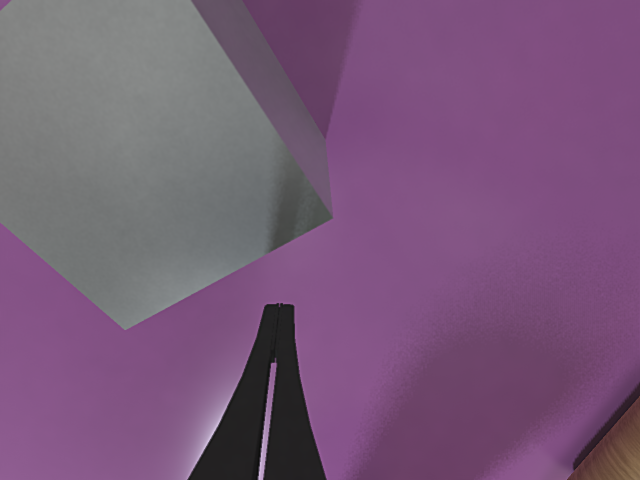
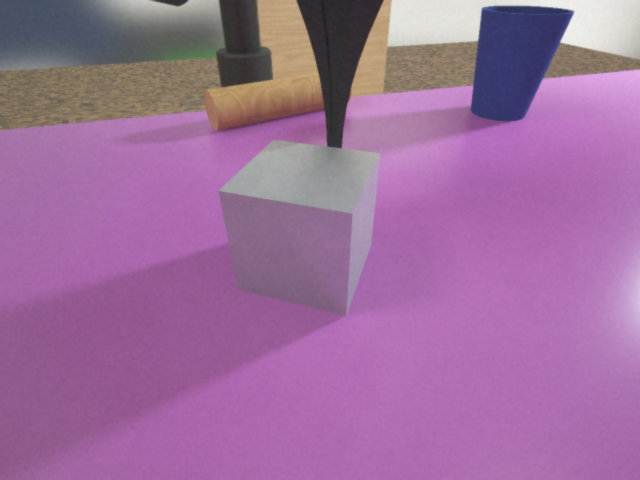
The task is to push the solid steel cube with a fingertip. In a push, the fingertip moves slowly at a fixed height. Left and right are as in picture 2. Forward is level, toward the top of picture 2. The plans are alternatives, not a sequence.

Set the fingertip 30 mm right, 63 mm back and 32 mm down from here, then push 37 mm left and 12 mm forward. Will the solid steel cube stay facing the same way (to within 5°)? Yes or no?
Yes

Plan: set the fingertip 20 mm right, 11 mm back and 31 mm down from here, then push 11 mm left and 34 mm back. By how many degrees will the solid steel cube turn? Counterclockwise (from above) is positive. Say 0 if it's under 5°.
-27

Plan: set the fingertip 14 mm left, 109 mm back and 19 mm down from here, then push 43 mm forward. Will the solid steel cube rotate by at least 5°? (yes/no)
no

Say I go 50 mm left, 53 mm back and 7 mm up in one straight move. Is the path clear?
No.

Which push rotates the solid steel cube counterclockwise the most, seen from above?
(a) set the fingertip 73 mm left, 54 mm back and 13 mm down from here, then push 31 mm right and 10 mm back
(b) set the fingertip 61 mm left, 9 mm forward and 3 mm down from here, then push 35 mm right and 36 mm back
(a)

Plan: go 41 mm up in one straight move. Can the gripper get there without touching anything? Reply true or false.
true

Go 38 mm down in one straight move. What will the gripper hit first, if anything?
Nothing
